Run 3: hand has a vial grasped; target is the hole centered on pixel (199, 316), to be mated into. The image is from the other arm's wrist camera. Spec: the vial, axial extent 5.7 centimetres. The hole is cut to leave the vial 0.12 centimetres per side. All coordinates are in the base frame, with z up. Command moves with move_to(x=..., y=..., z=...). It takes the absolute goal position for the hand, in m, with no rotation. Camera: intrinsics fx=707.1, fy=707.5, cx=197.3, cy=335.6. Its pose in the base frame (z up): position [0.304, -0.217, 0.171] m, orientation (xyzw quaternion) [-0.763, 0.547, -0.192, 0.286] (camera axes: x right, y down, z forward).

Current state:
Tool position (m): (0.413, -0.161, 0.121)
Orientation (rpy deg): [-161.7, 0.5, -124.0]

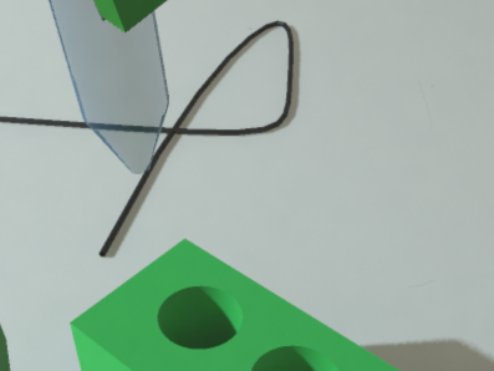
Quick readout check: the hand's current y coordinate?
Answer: -0.161 m
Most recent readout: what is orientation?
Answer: [-161.7, 0.5, -124.0]
